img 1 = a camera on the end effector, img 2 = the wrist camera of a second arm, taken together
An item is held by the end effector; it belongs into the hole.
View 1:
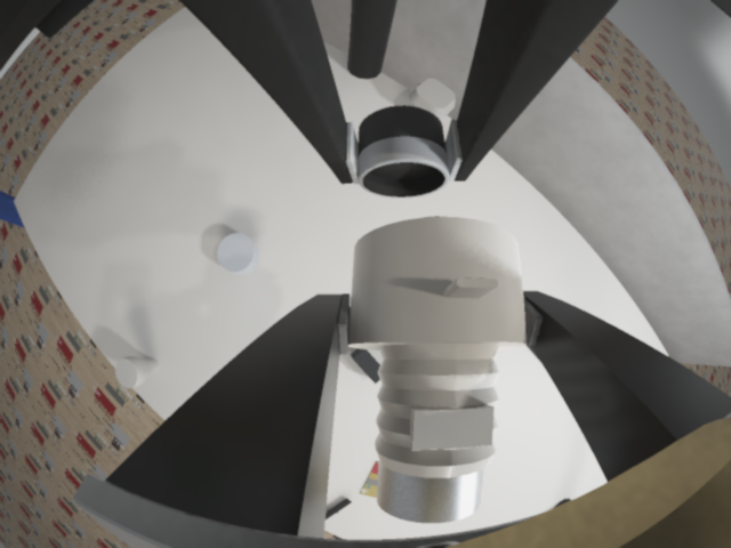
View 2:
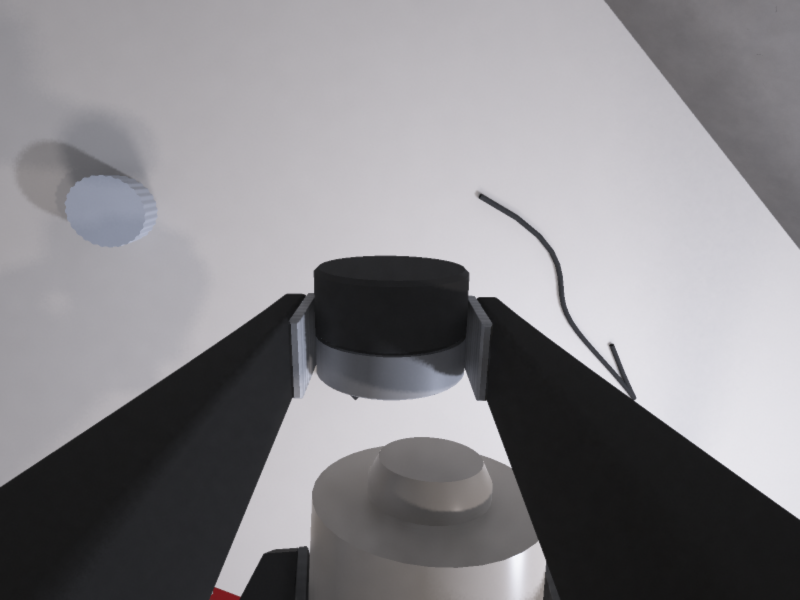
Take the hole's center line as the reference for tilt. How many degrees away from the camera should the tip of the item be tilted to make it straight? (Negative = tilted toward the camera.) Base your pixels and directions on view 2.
-9°
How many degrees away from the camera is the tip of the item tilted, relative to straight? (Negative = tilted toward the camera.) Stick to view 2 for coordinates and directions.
9°
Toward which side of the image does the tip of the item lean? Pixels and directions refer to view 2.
Right
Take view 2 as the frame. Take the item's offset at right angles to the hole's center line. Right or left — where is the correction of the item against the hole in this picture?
Left
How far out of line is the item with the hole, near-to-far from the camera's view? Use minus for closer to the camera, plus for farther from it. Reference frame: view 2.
-3.0 mm
